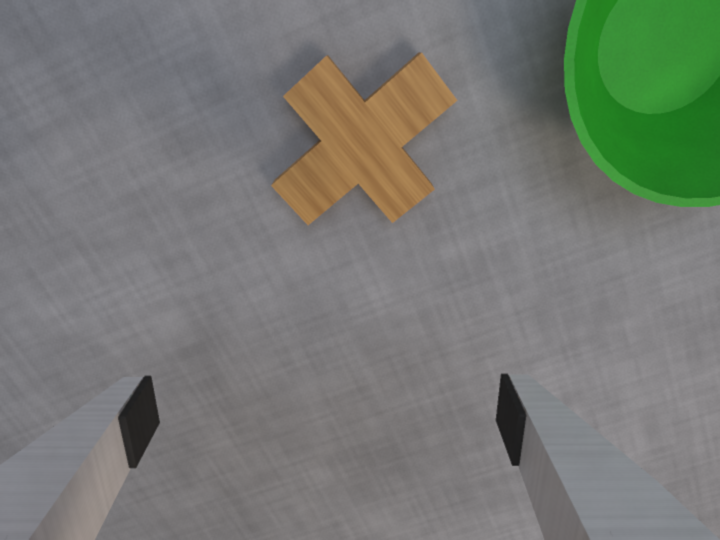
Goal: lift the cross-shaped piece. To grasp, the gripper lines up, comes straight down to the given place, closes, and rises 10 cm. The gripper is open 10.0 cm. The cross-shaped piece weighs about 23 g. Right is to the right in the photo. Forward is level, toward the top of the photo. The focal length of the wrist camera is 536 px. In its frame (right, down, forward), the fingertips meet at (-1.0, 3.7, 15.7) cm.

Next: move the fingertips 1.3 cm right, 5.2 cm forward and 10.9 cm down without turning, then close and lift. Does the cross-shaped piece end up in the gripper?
Yes

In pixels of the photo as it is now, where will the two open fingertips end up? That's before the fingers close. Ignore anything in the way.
(253, 152) and (479, 150)

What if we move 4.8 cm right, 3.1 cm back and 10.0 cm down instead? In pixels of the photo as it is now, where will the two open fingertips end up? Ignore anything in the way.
(335, 325) and (540, 324)

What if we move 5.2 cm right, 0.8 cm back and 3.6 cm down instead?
(338, 356) and (615, 354)

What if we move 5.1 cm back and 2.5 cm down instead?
(199, 472) and (468, 471)

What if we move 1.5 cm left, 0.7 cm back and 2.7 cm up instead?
(65, 487) and (461, 485)

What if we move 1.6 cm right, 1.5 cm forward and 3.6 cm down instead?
(233, 297) and (523, 295)

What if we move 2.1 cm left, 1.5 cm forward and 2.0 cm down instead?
(104, 321) and (420, 320)

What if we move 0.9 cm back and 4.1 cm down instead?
(198, 350) and (468, 348)
